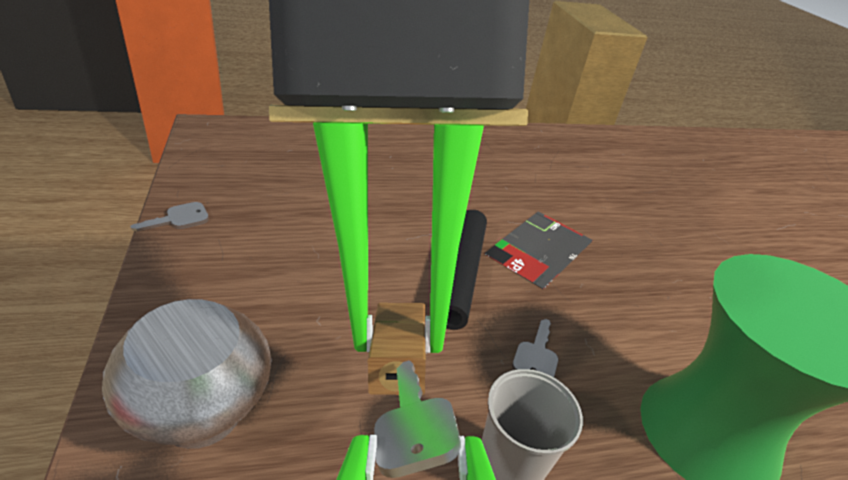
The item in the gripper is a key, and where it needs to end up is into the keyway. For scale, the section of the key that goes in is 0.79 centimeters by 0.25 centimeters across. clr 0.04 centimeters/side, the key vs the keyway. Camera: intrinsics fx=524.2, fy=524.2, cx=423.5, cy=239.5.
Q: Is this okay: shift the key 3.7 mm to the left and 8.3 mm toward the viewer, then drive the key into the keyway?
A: No. That move goes the wrong way. Swing the key's tail end 6° to the left, pivoting on its tip. Twist it 16° clockwise, as seen from its tail end. Shift the key 3.7 mm to the left and 8.3 mm away from the viewer. Then slide it straight in.

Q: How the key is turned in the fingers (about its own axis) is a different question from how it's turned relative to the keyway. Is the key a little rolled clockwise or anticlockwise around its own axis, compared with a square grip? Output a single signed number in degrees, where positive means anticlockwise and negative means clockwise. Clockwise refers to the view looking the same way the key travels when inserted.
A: 16

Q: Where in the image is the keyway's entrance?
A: [396, 376]

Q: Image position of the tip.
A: [407, 363]

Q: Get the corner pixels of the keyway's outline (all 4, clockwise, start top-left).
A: [385, 372], [407, 373], [407, 380], [385, 379]

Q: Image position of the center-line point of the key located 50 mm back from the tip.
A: [419, 459]

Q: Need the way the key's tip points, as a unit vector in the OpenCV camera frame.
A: [-0.10, -0.34, 0.94]

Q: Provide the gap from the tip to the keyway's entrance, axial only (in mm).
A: 3.4 mm

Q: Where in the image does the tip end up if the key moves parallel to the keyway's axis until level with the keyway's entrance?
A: [407, 358]

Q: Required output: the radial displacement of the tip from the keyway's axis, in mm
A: 9.1 mm
